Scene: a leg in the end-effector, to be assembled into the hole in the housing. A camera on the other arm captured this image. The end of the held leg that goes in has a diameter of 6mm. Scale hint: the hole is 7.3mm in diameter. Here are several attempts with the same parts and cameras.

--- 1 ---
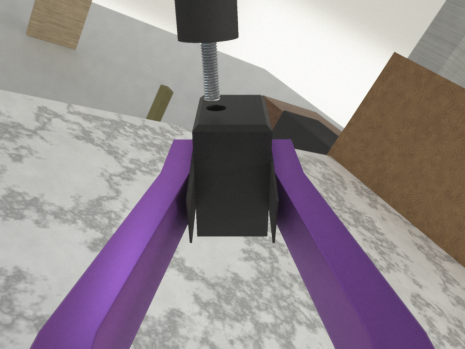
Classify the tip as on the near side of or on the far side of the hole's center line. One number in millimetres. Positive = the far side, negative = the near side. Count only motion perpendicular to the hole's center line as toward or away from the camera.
-4.8
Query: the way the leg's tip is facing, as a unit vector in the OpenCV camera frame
[0.04, 0.90, 0.43]

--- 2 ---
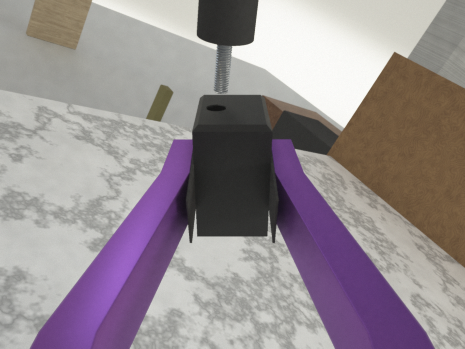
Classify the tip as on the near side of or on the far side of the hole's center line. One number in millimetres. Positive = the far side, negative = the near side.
7.0
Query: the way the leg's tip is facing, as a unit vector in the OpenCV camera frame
[-0.10, 0.82, 0.57]

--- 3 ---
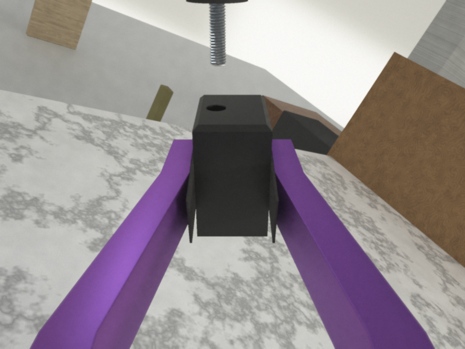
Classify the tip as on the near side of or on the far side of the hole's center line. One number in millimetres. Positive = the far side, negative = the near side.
-1.0
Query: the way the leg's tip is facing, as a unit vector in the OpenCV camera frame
[0.00, 0.89, 0.46]

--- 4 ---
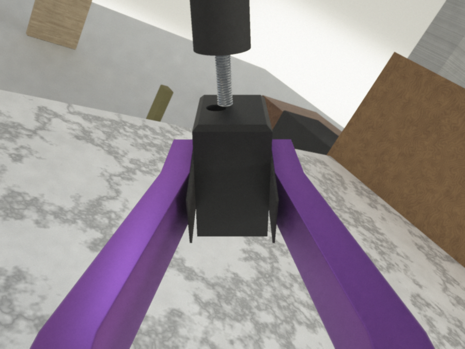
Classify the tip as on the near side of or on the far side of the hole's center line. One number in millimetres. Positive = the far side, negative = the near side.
3.2
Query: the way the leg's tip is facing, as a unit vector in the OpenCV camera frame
[0.04, 0.87, 0.49]

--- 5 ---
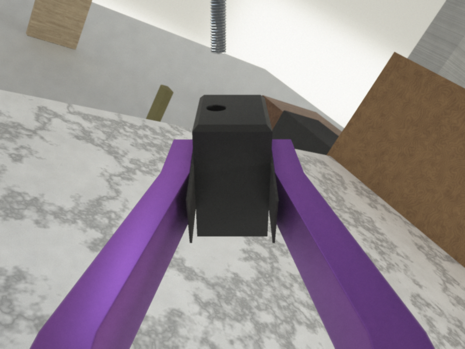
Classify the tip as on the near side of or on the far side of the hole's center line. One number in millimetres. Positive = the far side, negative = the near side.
4.4
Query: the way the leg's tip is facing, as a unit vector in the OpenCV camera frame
[-0.01, 0.88, 0.47]

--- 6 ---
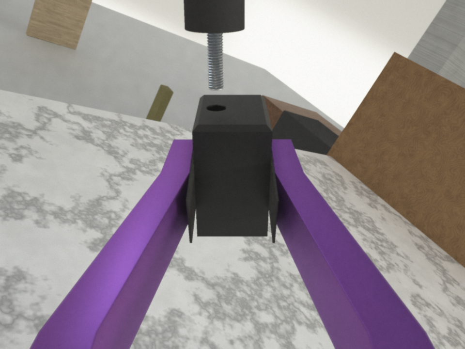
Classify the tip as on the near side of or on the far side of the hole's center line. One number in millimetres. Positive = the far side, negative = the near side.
0.0
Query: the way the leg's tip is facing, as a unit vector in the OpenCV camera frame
[0.00, 0.89, 0.46]

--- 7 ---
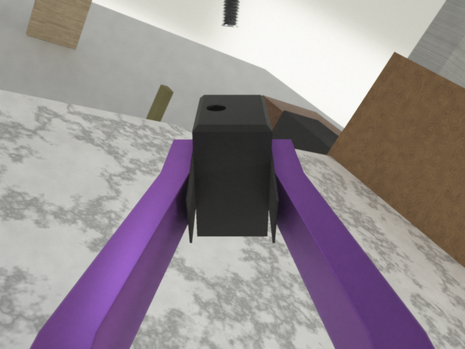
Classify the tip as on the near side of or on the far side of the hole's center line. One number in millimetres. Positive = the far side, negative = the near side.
-4.7
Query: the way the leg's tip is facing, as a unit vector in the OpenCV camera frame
[-0.08, 0.95, 0.31]
